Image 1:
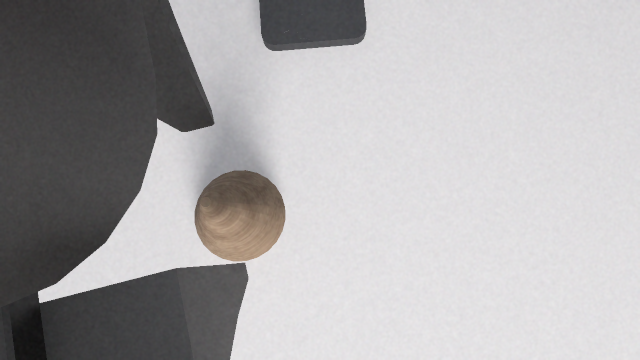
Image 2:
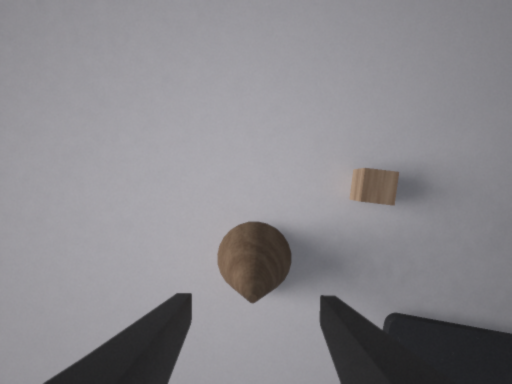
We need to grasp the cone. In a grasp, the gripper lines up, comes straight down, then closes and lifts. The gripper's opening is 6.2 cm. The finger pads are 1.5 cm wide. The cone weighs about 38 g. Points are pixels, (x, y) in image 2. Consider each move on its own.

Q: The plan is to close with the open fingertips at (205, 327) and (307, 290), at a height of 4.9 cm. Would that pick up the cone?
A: No

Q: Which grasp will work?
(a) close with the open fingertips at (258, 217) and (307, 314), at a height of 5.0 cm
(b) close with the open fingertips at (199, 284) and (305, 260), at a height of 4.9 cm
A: (b)

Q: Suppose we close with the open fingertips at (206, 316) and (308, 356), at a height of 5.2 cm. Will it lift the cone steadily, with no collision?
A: No

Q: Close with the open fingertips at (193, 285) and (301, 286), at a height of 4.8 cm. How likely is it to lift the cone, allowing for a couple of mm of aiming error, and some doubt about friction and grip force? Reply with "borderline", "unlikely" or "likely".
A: likely
